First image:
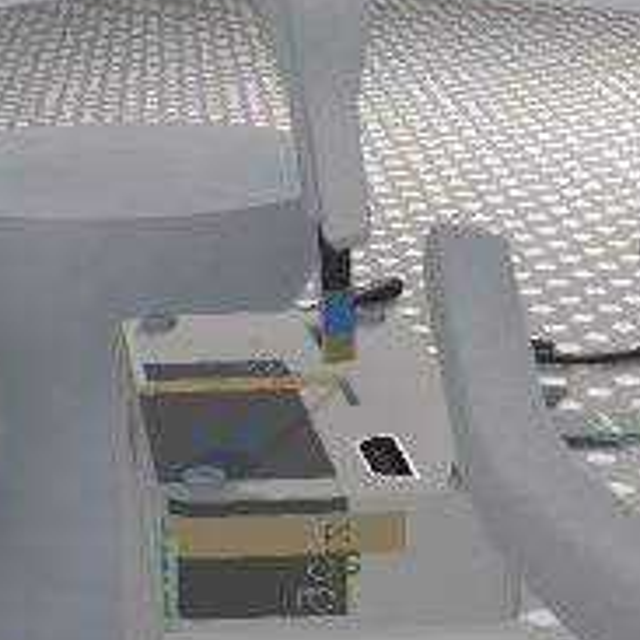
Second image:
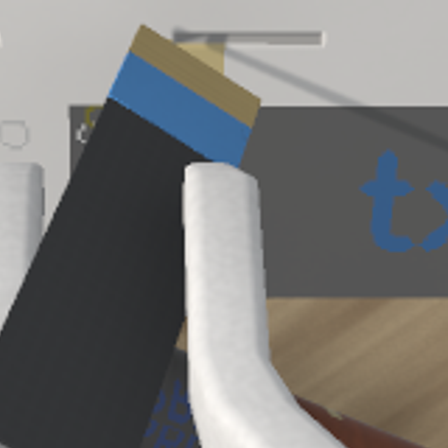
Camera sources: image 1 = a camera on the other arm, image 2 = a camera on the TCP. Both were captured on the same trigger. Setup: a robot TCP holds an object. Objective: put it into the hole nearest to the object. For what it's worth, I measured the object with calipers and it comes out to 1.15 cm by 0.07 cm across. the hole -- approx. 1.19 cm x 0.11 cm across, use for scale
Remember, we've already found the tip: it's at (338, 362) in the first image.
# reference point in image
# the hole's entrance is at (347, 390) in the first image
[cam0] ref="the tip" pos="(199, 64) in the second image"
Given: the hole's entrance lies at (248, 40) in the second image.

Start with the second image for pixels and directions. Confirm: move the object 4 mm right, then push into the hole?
No. Tilt the object's tail end 15° right and 2° to the far side, pivoting on its tip. Turn it 29° counterclockwise, as seen from its tail end. Then make that move, and push it straight in.
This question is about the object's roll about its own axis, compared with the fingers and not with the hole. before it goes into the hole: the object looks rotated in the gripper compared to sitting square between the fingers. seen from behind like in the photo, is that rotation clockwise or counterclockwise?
clockwise
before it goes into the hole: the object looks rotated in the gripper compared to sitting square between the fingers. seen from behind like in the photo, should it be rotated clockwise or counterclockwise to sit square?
counterclockwise
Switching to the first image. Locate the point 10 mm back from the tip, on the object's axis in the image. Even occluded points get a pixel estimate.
(336, 289)
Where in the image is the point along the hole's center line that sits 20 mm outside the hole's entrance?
(347, 247)
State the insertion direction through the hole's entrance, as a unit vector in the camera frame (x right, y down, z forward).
[0.03, 0.98, 0.18]
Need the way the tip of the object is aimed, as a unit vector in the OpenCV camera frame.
[0.02, 1.00, -0.08]
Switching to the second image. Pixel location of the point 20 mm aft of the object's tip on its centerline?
(138, 218)
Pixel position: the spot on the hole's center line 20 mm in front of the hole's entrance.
(263, 199)
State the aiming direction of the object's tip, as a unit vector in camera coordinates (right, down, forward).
[0.26, -0.55, 0.79]
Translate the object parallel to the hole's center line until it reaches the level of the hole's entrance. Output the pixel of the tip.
(198, 44)
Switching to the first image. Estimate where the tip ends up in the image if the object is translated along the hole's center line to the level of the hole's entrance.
(339, 381)
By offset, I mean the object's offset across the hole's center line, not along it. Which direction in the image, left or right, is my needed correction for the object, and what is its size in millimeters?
Right, 1 mm
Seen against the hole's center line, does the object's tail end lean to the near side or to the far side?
far side
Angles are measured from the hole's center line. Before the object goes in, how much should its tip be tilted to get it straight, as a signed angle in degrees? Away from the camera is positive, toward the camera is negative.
+15°
